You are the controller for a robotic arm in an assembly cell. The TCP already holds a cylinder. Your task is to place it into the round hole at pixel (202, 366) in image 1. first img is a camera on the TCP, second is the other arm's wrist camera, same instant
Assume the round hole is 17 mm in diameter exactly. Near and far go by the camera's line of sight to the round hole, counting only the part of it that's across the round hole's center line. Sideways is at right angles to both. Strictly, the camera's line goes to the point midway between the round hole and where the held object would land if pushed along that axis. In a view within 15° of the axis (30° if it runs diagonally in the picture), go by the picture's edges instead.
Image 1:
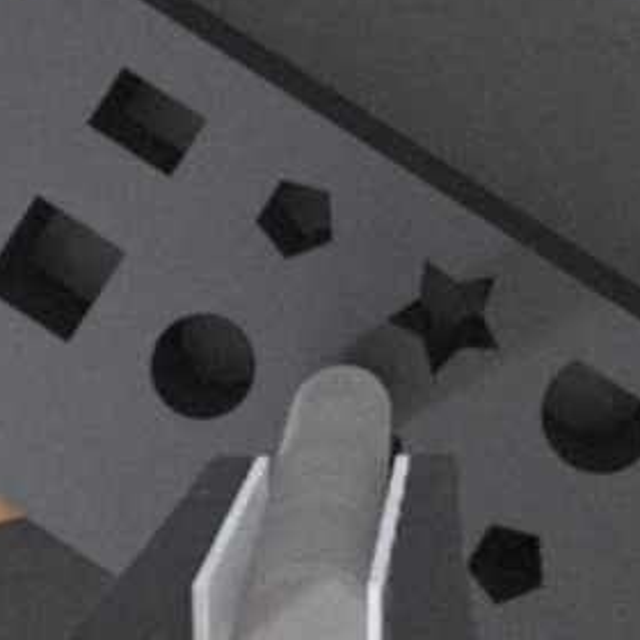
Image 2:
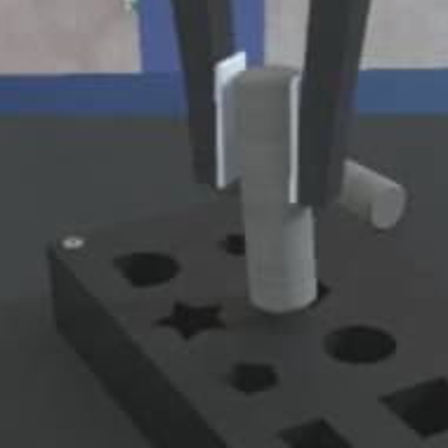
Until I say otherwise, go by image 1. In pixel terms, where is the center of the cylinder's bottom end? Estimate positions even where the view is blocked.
(342, 412)

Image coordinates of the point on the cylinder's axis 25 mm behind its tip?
(328, 496)

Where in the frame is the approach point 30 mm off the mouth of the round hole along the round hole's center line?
(134, 451)

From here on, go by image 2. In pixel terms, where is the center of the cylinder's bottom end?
(283, 299)

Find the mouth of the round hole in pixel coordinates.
(359, 344)

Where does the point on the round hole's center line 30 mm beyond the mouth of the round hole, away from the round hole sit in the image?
(364, 223)

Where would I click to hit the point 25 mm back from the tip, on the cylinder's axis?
(276, 199)

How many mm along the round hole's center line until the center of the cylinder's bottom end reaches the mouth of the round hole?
2.6 mm

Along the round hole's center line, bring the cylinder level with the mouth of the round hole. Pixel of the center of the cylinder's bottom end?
(283, 309)

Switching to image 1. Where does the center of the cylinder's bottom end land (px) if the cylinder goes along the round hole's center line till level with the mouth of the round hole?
(344, 405)

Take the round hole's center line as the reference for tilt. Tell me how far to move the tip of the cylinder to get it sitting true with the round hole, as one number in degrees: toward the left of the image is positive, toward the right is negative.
-5°

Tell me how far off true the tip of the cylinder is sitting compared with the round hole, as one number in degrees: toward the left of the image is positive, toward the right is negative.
5°

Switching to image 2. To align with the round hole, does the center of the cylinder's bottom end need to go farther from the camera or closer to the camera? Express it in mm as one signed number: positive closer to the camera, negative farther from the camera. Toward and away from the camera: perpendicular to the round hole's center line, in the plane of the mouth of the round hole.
15.5

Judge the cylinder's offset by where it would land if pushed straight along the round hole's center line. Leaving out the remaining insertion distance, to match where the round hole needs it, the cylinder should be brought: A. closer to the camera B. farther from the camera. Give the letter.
A
